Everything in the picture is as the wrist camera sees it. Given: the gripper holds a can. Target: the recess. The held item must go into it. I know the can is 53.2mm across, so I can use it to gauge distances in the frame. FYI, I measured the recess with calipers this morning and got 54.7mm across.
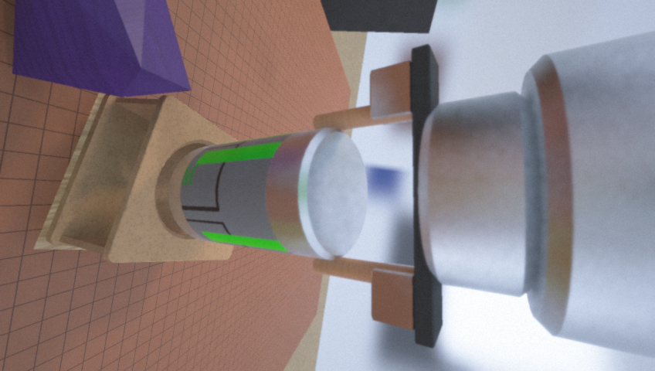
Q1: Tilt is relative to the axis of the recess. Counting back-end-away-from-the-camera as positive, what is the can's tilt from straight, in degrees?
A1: -15.0 degrees
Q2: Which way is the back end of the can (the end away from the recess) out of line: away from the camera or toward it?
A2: Toward it
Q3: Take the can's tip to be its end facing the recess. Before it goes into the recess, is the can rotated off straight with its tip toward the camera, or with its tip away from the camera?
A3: It's rotated with its tip away from the camera.
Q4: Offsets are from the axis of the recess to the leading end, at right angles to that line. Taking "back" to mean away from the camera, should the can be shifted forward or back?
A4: back
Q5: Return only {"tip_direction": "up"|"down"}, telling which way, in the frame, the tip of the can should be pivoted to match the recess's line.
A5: {"tip_direction": "up"}
